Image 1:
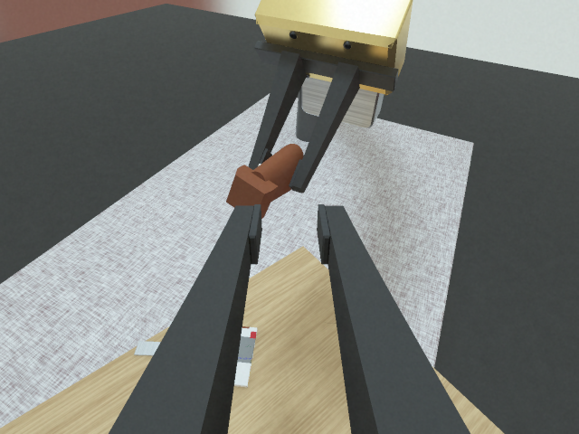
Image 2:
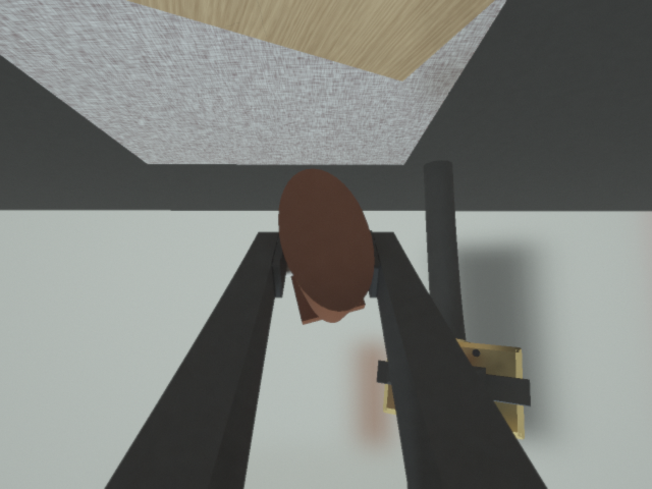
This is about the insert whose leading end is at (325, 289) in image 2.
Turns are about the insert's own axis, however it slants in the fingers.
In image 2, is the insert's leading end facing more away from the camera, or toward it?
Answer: Away
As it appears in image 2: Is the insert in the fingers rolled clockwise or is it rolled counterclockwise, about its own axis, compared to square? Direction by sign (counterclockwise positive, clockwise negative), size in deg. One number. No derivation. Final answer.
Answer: 14.9
